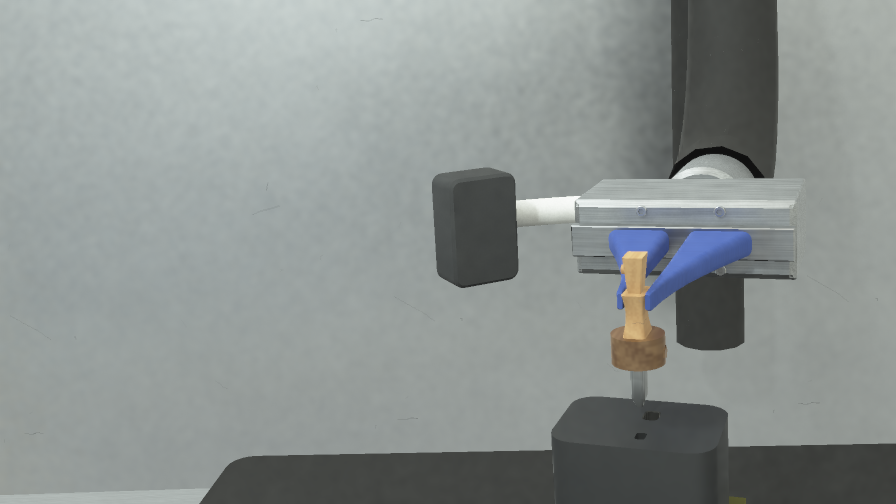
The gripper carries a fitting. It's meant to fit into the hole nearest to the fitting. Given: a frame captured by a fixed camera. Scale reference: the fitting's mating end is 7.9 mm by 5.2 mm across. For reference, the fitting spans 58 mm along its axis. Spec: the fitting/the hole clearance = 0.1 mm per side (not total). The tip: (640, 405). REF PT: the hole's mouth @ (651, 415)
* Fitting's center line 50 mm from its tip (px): (635, 276)
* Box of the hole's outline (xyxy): [642, 411, 660, 420]
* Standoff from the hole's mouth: 3.9 mm
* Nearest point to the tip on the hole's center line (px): (651, 405)
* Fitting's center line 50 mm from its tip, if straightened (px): (635, 276)
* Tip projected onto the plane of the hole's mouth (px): (640, 415)

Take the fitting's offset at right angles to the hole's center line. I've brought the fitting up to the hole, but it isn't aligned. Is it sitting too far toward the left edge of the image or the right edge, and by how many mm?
The left edge, 4.1 mm

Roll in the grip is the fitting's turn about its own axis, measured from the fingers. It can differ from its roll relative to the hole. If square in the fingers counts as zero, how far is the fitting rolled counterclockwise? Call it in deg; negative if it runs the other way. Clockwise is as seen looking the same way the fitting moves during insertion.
0

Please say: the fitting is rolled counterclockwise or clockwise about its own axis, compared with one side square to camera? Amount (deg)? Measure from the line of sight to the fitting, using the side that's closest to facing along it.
Clockwise, 13 degrees
